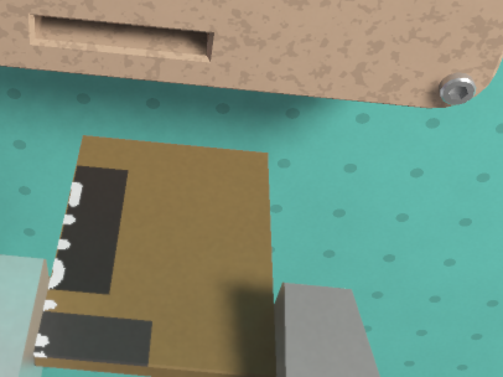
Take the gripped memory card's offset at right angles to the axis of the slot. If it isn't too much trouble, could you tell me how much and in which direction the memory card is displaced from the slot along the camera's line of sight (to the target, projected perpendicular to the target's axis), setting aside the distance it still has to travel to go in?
0.7 mm away from the camera
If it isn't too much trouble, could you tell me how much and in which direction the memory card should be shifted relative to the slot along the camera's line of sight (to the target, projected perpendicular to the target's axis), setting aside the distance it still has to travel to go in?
0.7 mm toward the camera
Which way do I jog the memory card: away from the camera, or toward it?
toward
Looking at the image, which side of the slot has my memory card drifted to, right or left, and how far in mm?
Right, 9.7 mm
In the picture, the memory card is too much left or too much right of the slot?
Too much right
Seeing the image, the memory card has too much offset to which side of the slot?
The right
